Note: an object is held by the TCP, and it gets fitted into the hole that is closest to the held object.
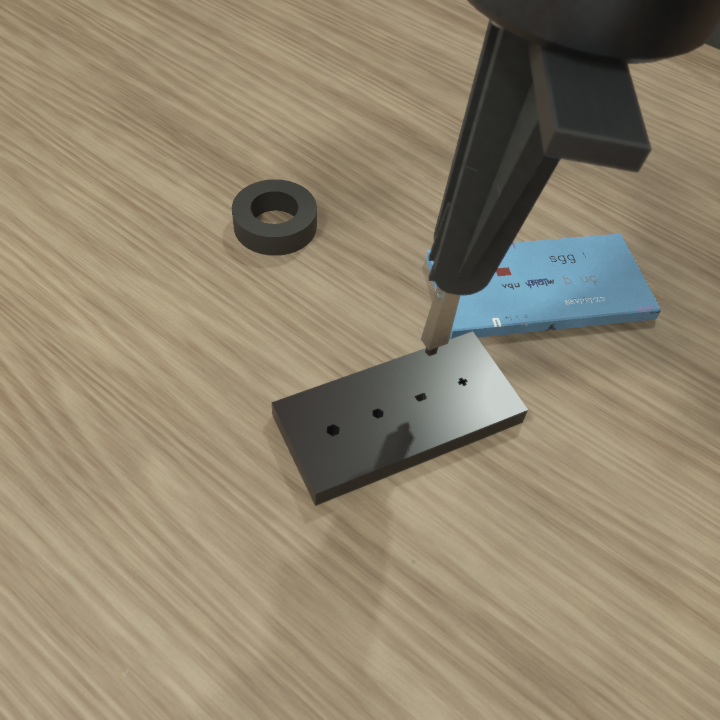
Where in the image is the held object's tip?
(431, 352)

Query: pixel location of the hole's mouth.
(421, 397)

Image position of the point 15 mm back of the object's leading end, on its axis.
(439, 323)

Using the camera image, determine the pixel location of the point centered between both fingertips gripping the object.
(454, 273)

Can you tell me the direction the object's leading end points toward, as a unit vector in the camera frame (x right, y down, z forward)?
[-0.11, 0.62, 0.77]

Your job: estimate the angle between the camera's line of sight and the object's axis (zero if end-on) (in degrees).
41

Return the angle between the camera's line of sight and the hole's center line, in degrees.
35

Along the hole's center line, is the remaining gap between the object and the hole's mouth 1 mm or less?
No

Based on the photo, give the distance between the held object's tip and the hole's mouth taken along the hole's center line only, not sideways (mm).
22

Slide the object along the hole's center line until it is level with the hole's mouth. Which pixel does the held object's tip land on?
(423, 389)

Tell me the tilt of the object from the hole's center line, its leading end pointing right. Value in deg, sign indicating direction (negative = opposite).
-3

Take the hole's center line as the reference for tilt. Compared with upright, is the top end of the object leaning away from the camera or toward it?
away

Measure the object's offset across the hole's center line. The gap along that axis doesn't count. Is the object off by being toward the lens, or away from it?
Away from the lens, 4 mm.

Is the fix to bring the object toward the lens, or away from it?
Toward the lens, 4 mm.
